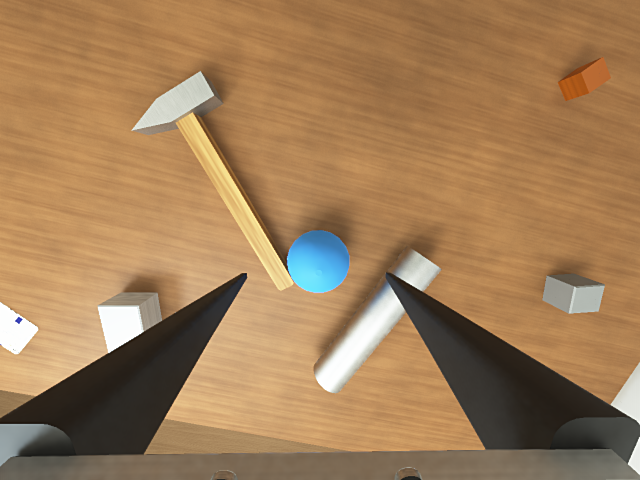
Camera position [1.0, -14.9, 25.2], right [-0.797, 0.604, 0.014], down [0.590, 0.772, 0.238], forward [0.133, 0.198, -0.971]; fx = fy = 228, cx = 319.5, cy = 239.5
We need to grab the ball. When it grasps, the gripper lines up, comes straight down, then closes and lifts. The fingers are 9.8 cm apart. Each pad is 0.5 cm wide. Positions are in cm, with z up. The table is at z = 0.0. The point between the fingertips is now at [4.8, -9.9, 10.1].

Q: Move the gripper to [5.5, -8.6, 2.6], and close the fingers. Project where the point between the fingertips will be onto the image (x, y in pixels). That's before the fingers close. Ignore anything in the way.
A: [319, 260]

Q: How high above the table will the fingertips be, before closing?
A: 2.6 cm

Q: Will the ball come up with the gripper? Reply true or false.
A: true

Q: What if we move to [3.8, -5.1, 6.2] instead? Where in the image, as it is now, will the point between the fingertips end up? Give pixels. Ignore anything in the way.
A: [357, 292]

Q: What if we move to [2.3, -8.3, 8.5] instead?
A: [354, 263]
